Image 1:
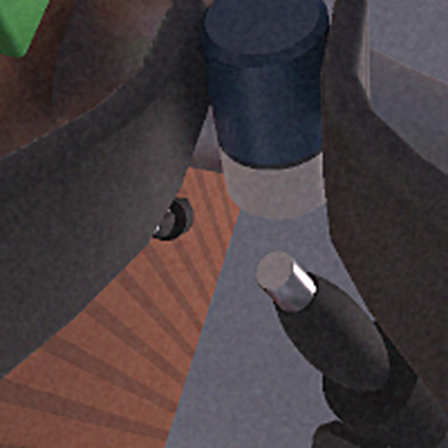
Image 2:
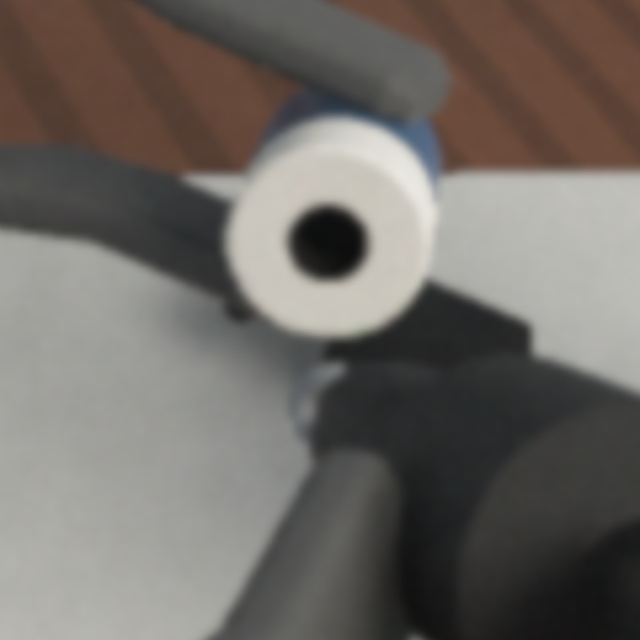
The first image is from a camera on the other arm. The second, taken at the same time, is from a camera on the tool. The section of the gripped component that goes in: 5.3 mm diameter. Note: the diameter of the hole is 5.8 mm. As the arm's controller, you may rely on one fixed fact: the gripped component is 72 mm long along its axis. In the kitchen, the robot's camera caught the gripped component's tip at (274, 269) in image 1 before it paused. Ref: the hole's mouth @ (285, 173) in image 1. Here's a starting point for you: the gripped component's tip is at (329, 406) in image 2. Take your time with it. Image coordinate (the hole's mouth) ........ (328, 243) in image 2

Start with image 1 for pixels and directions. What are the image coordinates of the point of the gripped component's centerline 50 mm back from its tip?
(397, 401)
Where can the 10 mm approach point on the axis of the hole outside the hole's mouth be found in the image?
(294, 231)
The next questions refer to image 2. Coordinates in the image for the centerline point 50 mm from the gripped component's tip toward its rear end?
(593, 556)
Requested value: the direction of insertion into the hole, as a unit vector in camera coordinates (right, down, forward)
[-0.14, -0.23, 0.96]
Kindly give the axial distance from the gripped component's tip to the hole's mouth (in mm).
21.1 mm
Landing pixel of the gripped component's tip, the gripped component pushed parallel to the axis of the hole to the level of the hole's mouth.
(350, 309)
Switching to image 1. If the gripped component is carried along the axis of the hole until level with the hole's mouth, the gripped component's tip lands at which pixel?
(255, 154)
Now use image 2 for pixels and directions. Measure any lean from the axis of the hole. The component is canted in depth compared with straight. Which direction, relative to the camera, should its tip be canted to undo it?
Toward the camera
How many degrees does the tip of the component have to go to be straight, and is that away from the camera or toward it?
14°, toward the camera
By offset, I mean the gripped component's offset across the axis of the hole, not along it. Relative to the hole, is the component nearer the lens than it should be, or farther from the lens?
Farther
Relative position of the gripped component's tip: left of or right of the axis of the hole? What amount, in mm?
Right, 2.5 mm
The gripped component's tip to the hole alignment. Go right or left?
Left
